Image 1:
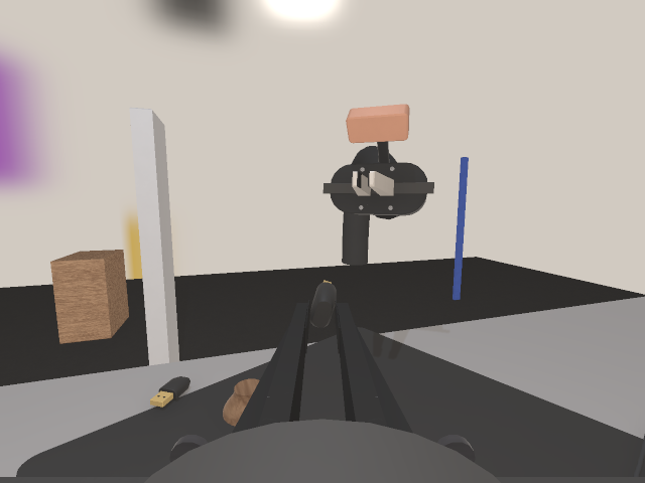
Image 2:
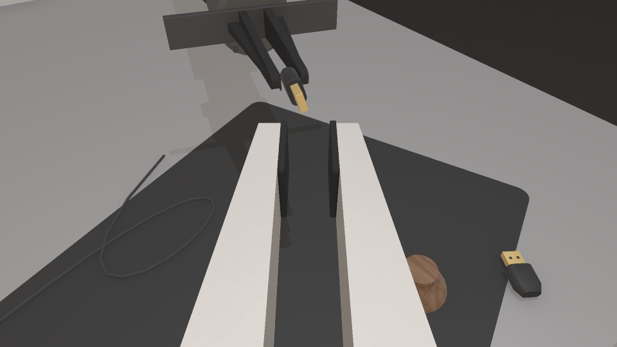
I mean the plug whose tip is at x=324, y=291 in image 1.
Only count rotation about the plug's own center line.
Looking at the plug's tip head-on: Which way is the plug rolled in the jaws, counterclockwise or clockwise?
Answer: counterclockwise

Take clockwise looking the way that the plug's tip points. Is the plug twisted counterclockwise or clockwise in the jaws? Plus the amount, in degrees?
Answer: 17 degrees clockwise

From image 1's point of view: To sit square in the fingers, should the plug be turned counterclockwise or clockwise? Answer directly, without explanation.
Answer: counterclockwise
